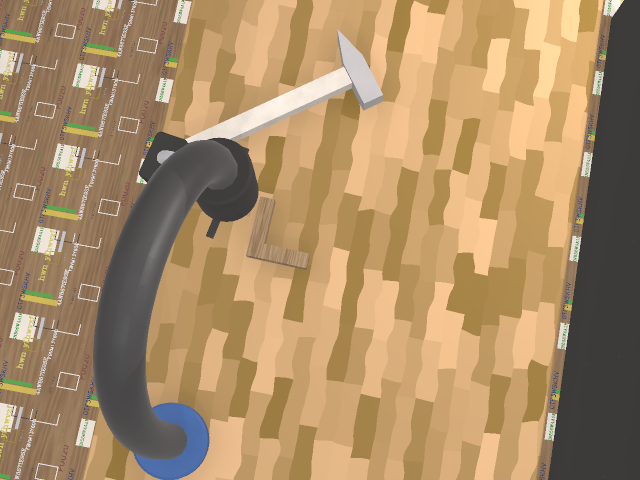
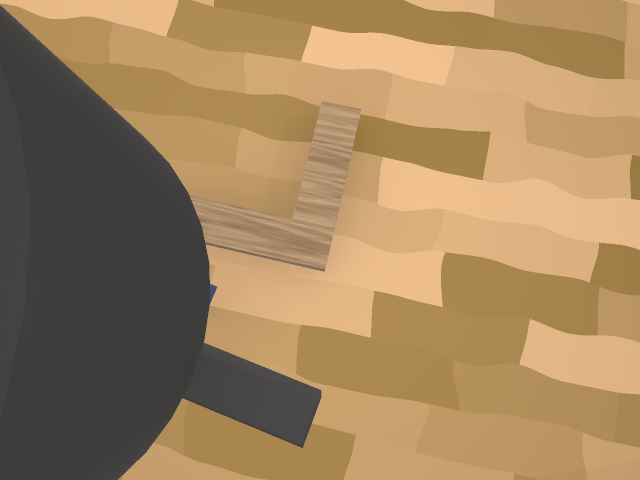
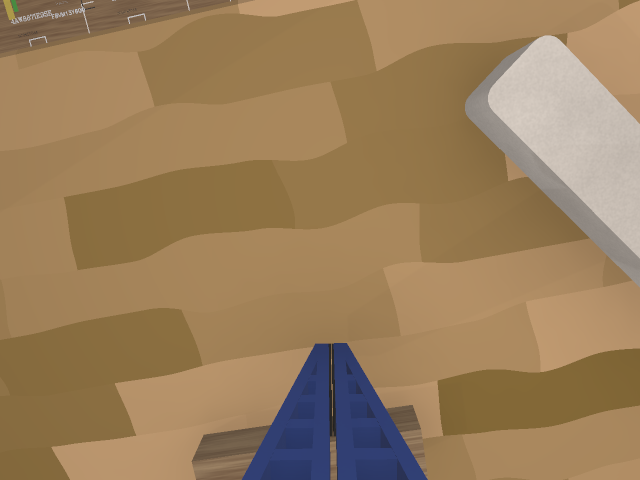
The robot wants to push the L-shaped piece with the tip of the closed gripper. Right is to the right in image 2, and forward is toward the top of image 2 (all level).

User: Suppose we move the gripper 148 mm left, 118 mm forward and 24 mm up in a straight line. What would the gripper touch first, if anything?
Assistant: Nothing
